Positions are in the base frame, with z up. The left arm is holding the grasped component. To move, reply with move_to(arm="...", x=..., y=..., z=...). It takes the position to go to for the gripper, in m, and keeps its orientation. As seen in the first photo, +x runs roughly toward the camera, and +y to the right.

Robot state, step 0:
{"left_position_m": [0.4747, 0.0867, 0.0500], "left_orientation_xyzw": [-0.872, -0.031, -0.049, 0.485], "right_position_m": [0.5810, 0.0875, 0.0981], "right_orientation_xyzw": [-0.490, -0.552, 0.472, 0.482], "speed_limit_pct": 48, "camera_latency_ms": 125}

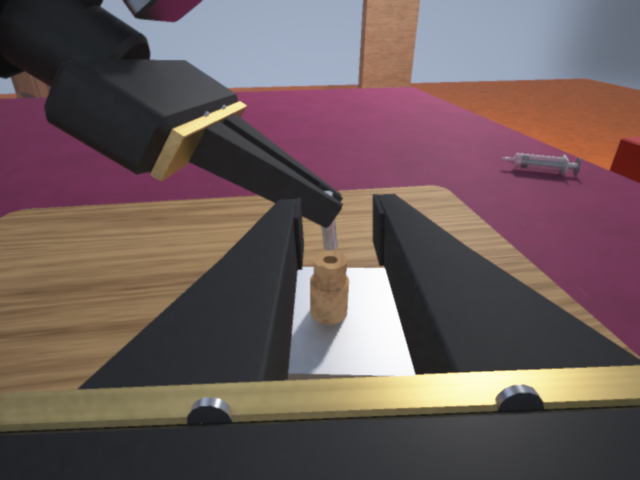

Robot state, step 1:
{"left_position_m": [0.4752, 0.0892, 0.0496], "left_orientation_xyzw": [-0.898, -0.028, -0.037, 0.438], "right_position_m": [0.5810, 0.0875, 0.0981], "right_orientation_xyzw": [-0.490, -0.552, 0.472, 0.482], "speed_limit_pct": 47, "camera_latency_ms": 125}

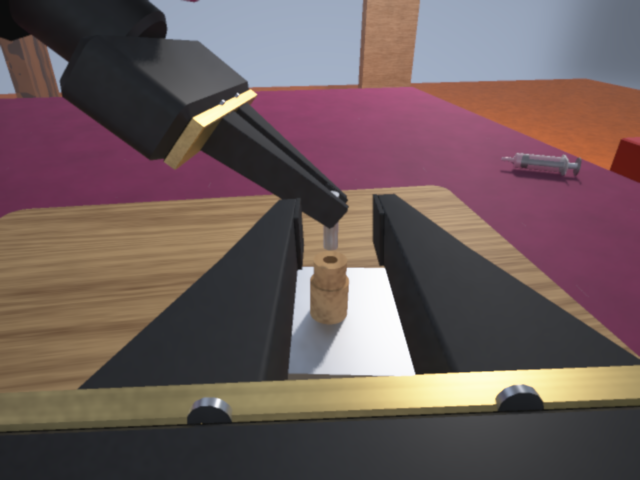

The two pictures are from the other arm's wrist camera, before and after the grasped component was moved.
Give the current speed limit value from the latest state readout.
47%
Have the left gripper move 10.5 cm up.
move_to(arm="left", x=0.4752, y=0.0892, z=0.1546)
